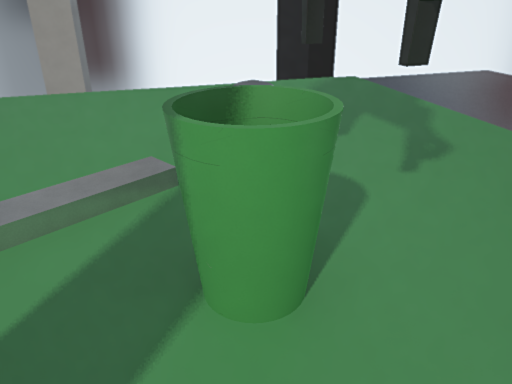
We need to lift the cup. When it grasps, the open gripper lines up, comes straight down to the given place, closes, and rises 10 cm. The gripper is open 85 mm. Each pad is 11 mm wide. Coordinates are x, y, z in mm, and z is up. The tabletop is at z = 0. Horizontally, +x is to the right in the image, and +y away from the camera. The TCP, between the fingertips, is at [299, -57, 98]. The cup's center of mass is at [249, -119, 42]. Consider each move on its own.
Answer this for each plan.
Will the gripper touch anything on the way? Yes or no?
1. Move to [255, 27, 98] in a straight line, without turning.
No
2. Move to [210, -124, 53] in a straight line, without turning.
Yes
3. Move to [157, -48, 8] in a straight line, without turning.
Yes
